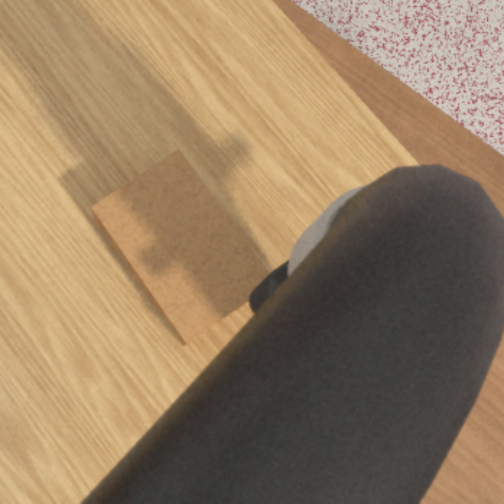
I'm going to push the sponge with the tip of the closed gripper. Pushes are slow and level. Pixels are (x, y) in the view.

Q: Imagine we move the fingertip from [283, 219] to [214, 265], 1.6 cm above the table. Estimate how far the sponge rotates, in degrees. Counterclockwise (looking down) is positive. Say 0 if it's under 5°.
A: -23
